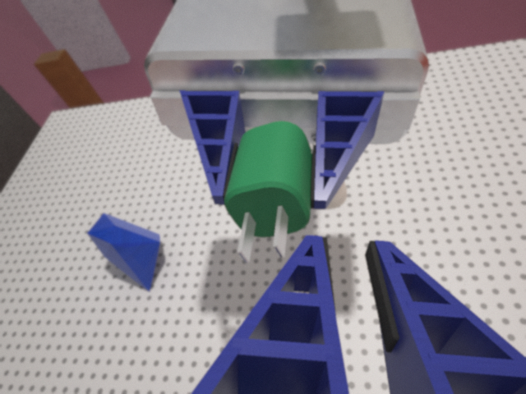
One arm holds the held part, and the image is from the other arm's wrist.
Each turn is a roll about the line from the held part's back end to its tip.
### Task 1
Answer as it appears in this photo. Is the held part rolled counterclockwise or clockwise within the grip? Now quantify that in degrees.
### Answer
19.5° counterclockwise
